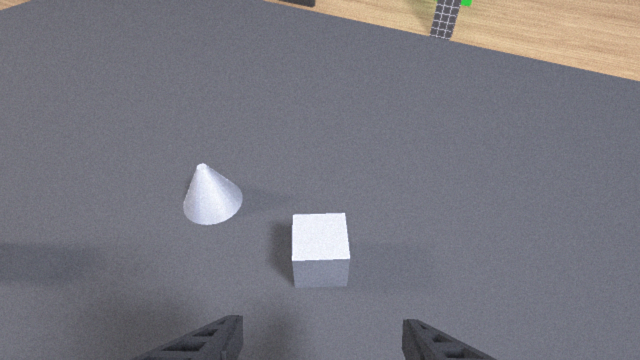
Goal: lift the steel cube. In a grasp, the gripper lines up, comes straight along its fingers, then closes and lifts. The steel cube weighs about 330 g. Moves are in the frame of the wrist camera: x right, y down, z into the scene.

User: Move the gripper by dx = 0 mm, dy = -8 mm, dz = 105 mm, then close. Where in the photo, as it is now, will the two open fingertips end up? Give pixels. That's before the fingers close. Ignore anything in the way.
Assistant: [278, 249] and [364, 251]

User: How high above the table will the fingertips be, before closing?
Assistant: 21 mm

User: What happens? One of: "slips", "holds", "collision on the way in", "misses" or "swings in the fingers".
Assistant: holds
